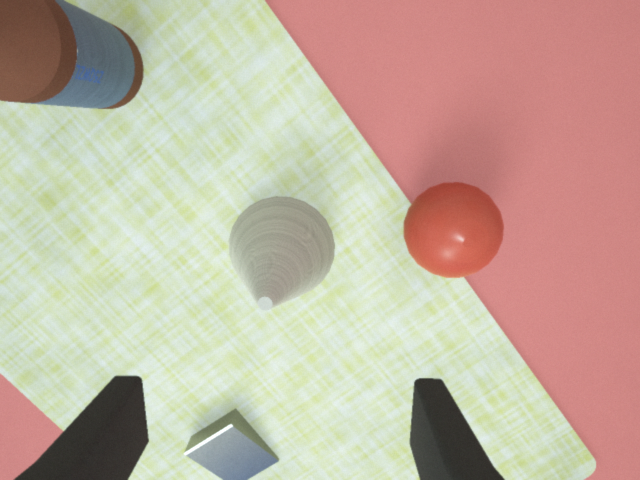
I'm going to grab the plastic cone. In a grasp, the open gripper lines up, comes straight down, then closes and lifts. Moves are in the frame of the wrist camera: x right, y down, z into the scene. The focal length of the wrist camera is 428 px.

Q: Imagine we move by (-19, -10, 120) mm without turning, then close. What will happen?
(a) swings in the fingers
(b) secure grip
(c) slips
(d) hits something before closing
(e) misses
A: b

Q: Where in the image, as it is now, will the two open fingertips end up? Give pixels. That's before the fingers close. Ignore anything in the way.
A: (200, 305) and (330, 306)
